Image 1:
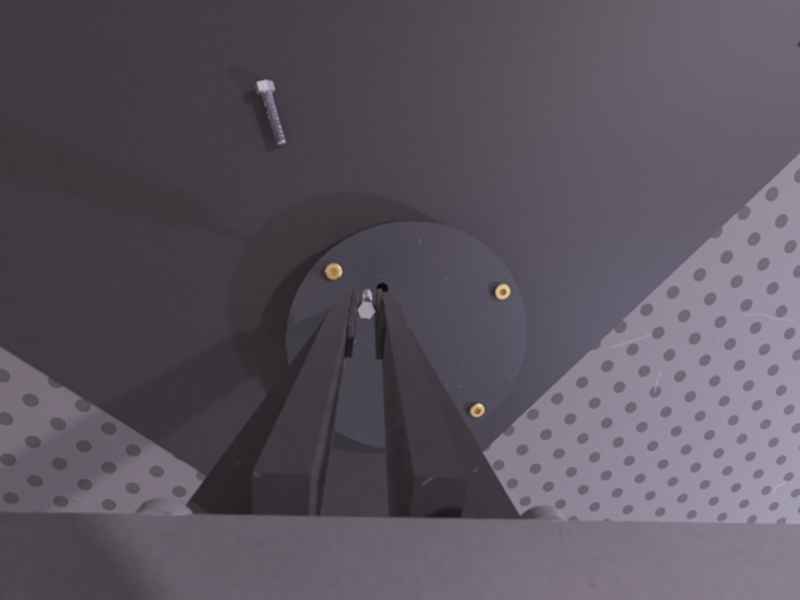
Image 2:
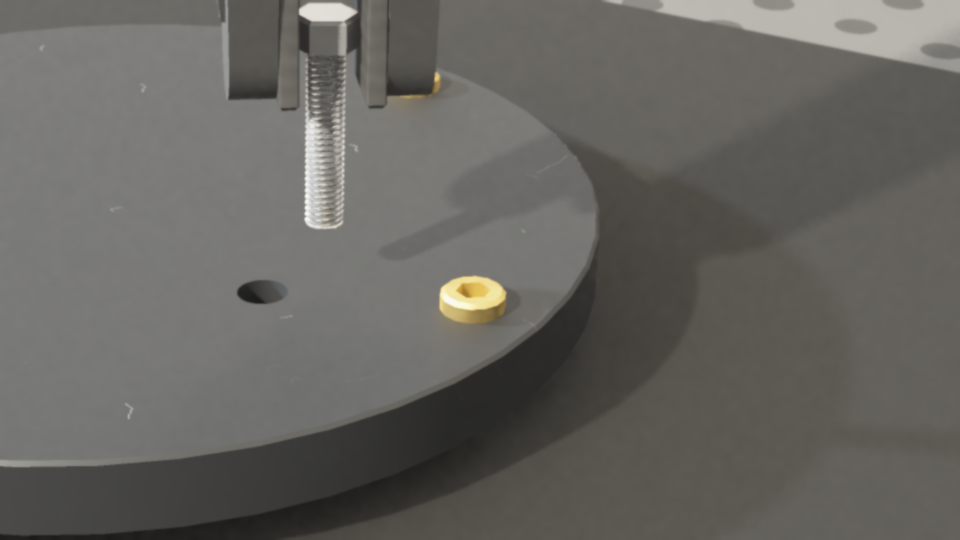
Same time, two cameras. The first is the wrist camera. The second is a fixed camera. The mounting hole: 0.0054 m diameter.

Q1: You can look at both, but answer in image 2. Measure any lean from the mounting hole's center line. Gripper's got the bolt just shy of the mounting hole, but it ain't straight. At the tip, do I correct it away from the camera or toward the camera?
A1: Away
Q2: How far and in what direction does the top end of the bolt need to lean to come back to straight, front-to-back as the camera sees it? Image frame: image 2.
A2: 1.9° toward the camera
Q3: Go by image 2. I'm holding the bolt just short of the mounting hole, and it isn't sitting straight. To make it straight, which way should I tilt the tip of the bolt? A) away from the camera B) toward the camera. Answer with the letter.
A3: A
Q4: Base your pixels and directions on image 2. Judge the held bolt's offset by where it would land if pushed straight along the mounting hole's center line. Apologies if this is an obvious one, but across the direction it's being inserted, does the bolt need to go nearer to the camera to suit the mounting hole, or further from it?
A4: nearer
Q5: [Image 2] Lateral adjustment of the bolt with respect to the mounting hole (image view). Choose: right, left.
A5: Left
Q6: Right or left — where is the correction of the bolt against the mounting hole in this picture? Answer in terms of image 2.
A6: Left
